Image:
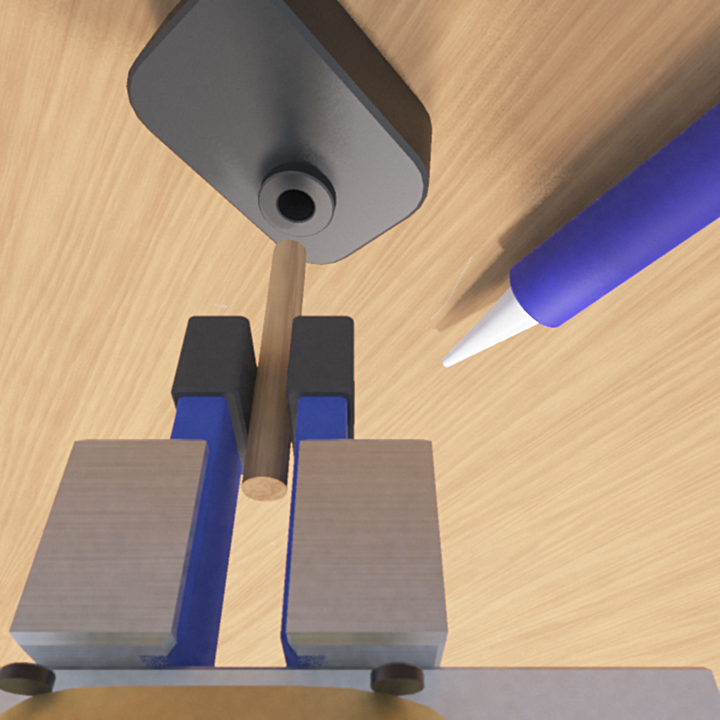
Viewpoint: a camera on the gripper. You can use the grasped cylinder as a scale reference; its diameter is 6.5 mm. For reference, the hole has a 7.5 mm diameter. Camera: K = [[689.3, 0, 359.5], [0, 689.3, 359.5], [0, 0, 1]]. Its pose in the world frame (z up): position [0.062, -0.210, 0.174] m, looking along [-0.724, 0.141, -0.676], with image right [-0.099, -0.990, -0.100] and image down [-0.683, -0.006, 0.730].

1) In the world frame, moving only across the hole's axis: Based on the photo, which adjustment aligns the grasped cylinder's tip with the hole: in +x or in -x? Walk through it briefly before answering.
Move right ≈ -1.3 mm, along [-0.38, -0.93, 0.00]
Move away from the camera ≈ -5.2 mm, along [-0.93, 0.38, 0.00]
x: -1.3 × -0.38 + -5.2 × -0.93 = 5.3 mm
So: +x
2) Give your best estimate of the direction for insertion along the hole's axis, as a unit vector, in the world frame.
[0.00, 0.00, -1.00]
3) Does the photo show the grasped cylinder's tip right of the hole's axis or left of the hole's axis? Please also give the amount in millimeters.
right, 1.3 mm
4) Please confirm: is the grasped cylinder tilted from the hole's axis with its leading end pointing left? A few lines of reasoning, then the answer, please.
Leading end at (290, 253)
50 mm back along its center line: (266, 470)
If it were straight, that would be at (231, 468)
The difference has a component of 33.6 px right
At about 6.93 px/mm, that's 33.6 / 6.93 = 4.8 mm
Its rear end leans asin(4.8 / 50) = 6° that way, so its leading end points left
So: yes
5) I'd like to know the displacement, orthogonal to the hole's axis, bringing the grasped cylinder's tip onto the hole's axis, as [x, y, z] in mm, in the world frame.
[5.3, -0.7, 0.0]
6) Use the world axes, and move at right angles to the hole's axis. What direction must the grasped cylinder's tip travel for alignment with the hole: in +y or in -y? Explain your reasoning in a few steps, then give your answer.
Move right ≈ -1.3 mm, along [-0.38, -0.93, 0.00]
Move away from the camera ≈ -5.2 mm, along [-0.93, 0.38, 0.00]
y: -1.3 × -0.93 + -5.2 × 0.38 = -0.8 mm
So: -y
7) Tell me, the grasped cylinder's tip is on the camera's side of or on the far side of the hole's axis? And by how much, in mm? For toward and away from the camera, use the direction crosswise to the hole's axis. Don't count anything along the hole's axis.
far side, 5.2 mm
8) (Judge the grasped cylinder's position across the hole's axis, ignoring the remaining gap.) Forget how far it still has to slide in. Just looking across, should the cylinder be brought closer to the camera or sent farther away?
closer
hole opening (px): (295, 206)
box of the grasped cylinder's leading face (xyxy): [273, 239, 306, 266]
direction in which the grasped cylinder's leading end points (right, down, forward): [0.00, -0.74, 0.68]
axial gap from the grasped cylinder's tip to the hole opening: 8.0 mm
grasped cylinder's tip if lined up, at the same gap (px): (288, 230)
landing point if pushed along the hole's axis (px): (296, 228)
